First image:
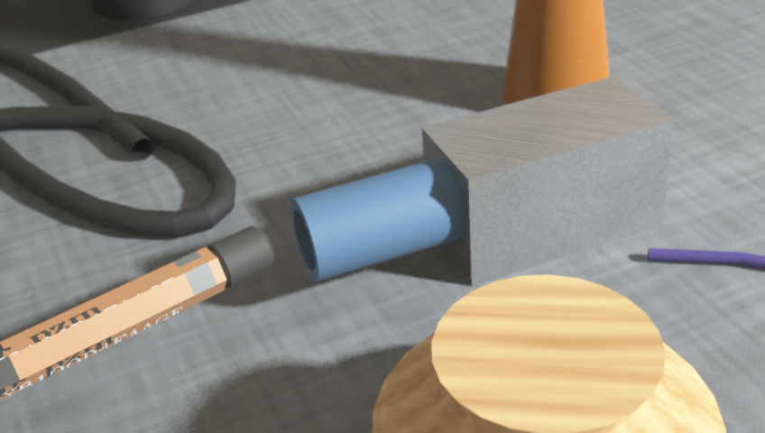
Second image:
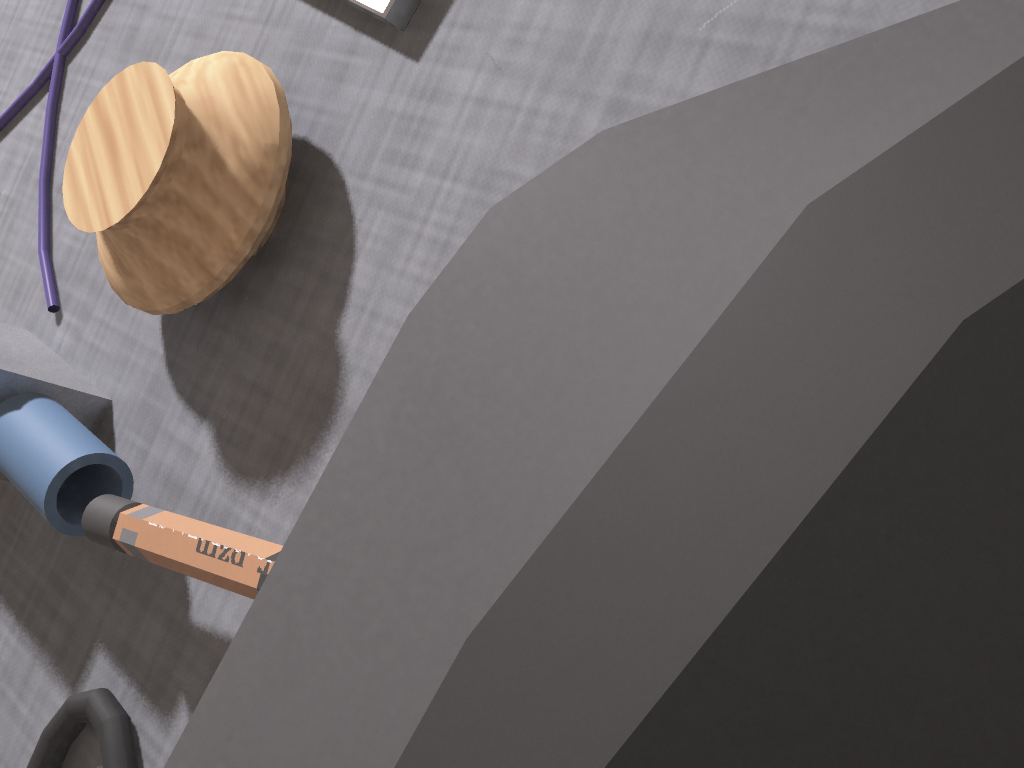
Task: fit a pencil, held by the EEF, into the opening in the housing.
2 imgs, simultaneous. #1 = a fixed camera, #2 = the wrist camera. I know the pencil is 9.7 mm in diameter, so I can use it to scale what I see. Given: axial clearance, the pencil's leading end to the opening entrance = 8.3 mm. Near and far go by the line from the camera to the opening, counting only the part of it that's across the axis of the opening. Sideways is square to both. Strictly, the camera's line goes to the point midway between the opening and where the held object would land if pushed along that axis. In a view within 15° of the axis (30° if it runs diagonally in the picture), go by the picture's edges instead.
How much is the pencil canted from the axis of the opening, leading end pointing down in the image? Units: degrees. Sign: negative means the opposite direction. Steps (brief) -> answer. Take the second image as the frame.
Leading end at [102, 518]
30 mm back along its center line: [191, 547]
If it were straight, that would be at [176, 591]
The difference has a component of 42.0 px up in the image
At about 5.93 px/mm, that's 42.0 / 5.93 = 7.1 mm
Its back end leans asin(7.1 / 30) = 14° that way, so its leading end points down in the image
Answer: 14

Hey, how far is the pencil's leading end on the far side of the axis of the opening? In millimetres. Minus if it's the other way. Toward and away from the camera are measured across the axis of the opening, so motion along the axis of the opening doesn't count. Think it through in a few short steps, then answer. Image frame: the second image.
The second image: leading end at [102, 518], opening at [90, 494]
The first image: leading end at [264, 245], opening at [304, 240]
Let g be the gap along the axis, d the offset away from the second image's camera, and s the offset downward in the second image
s ≈ 1.5 mm
In the second image it looks 4.9 mm out along the axis: 0.59 g + 0.81 d = 4.9
In the first image it looks 8.3 mm out along the axis: 0.98 g + 0.17 d + 0.08 s = 8.3
Solving: g = 8.4 mm, d = 0.0 mm
Answer: 0.0
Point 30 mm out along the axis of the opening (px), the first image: [164, 280]
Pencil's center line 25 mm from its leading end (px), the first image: [157, 296]
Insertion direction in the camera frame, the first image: [0.93, -0.27, 0.26]
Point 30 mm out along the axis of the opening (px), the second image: [160, 564]
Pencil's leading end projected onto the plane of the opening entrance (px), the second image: [84, 499]
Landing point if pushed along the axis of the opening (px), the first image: [301, 234]

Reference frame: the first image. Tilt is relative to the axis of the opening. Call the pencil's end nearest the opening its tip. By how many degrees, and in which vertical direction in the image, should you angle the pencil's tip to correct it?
9° down
